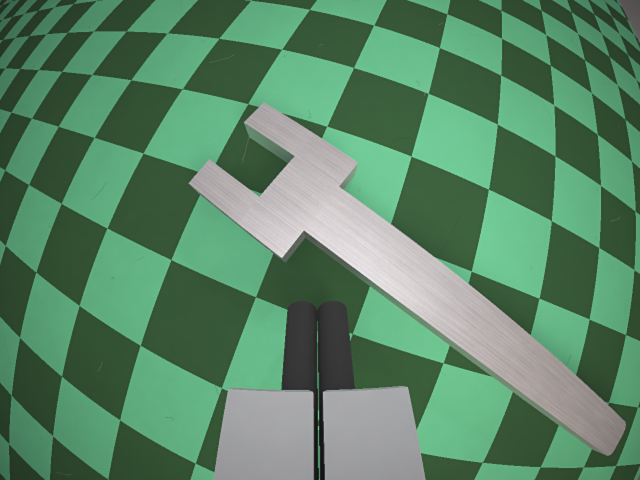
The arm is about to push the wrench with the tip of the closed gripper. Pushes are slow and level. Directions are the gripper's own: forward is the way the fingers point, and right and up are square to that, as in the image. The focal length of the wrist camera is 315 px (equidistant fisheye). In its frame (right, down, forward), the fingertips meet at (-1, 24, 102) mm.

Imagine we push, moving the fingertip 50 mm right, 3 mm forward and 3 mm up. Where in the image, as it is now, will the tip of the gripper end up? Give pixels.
(457, 294)

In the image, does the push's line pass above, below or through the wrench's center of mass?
Above it

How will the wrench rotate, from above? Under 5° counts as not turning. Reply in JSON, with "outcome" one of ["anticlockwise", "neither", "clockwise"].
{"outcome": "clockwise"}
